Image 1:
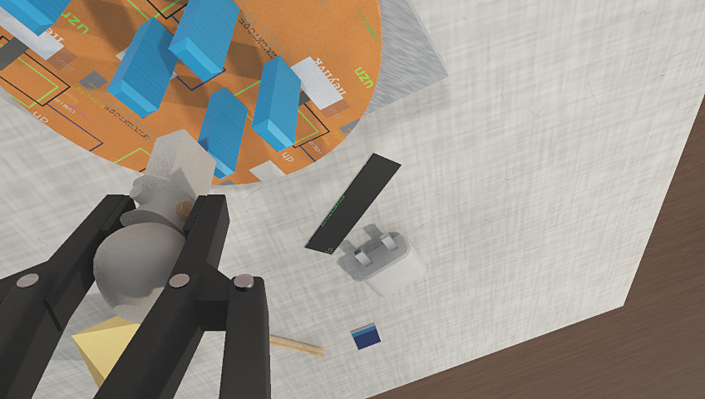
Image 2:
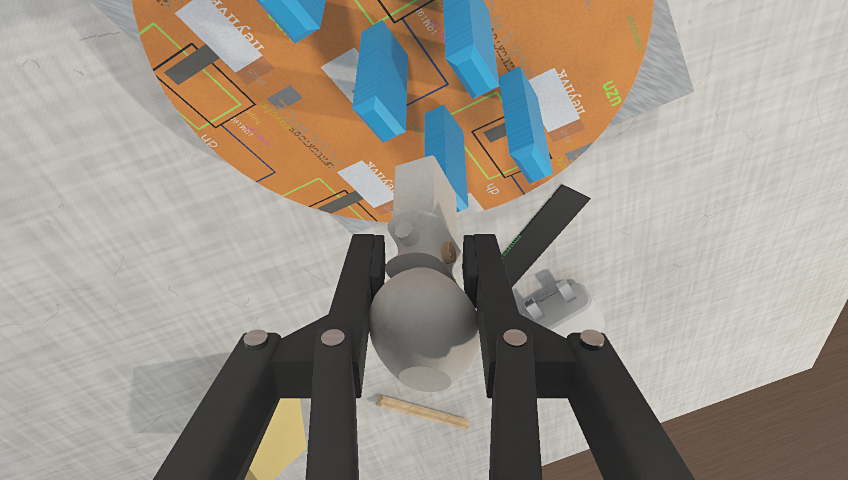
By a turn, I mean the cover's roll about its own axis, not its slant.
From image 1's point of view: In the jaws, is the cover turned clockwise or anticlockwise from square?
Anticlockwise
